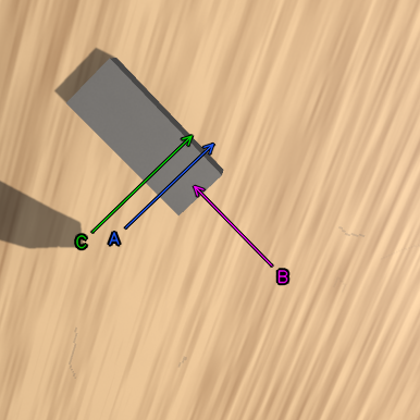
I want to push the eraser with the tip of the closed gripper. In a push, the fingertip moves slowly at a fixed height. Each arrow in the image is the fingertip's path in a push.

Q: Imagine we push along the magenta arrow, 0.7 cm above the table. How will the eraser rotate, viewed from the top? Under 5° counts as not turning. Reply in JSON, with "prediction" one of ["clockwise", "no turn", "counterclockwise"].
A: {"prediction": "no turn"}
